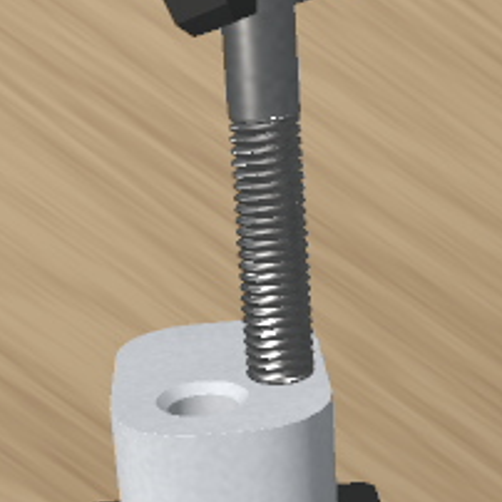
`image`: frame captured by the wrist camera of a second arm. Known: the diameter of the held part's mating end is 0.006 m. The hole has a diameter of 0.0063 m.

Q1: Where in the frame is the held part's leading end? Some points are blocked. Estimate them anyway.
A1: (280,373)
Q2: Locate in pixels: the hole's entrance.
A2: (202,398)
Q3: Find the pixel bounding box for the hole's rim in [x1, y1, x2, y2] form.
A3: [166, 384, 238, 412]
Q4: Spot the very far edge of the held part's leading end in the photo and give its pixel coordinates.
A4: (278,361)
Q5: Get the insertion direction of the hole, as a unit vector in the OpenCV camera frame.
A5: [0.08, 0.93, 0.36]
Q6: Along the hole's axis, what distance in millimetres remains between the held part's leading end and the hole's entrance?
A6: 2.5 mm
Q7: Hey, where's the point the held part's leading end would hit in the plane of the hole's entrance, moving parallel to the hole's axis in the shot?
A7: (282,399)
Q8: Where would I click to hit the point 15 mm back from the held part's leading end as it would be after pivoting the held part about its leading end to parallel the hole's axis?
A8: (269,202)
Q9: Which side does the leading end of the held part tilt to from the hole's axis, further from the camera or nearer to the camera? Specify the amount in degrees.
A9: 0 degrees
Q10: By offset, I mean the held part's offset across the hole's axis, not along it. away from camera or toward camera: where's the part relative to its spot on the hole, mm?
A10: toward camera, 1.7 mm
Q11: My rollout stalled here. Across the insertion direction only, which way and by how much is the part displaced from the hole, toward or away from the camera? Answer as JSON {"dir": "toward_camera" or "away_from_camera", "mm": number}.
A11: {"dir": "toward_camera", "mm": 1.7}
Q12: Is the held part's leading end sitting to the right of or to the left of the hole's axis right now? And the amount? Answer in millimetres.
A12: 6.9 mm right
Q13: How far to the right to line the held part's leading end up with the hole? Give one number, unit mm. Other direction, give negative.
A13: -6.9
